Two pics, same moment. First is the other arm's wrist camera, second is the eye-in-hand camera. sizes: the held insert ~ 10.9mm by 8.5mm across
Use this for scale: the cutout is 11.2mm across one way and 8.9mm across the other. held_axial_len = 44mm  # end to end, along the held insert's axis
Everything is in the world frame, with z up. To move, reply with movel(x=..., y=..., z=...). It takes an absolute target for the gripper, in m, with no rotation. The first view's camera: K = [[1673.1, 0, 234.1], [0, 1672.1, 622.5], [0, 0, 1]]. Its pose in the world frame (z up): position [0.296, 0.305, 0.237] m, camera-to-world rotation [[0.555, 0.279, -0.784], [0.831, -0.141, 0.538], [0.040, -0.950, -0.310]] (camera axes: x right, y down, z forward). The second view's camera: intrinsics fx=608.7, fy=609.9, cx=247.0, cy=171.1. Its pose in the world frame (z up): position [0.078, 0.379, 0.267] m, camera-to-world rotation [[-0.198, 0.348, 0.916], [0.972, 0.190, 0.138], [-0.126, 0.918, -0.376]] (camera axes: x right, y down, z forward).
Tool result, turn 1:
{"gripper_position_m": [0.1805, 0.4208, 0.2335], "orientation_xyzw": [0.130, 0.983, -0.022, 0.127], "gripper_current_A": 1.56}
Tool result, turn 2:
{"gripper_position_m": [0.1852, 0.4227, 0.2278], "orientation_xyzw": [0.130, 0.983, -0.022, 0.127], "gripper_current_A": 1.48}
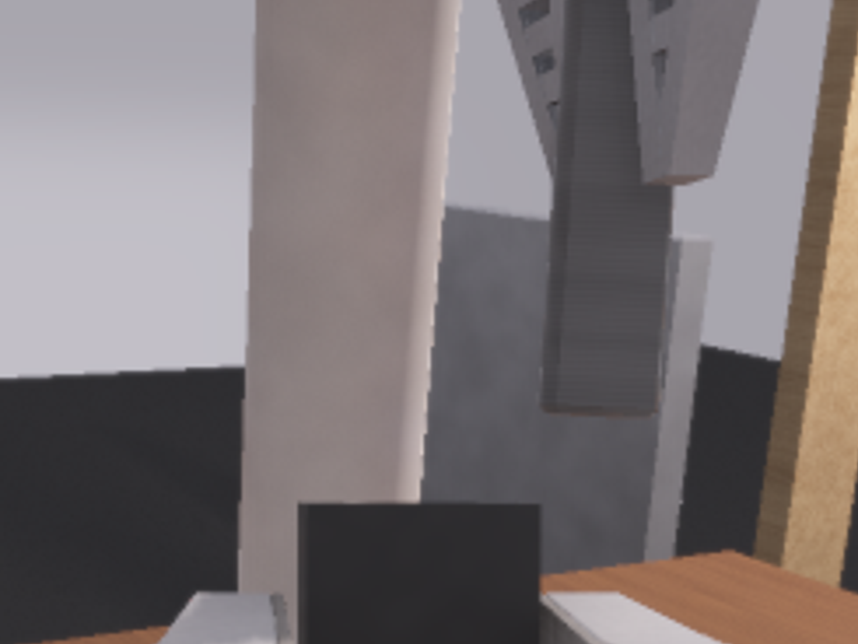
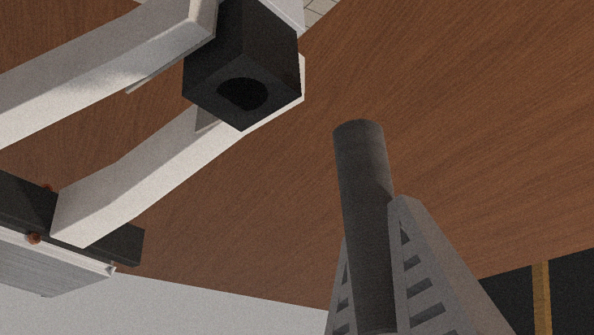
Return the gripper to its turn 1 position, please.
movel(x=0.1805, y=0.4208, z=0.2335)
